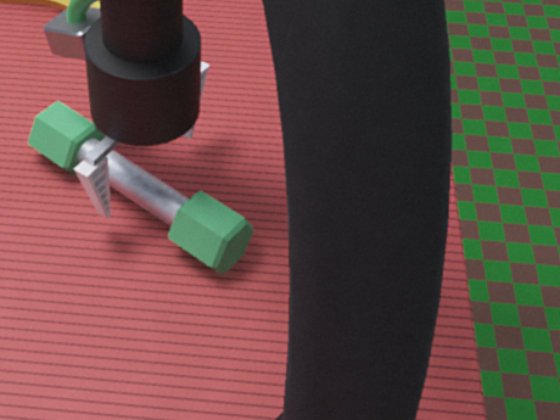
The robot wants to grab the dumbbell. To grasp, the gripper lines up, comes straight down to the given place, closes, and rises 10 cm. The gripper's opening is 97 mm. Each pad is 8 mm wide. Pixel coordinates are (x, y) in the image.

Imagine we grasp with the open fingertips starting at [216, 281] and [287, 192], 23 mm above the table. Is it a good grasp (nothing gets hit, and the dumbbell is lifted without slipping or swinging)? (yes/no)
no
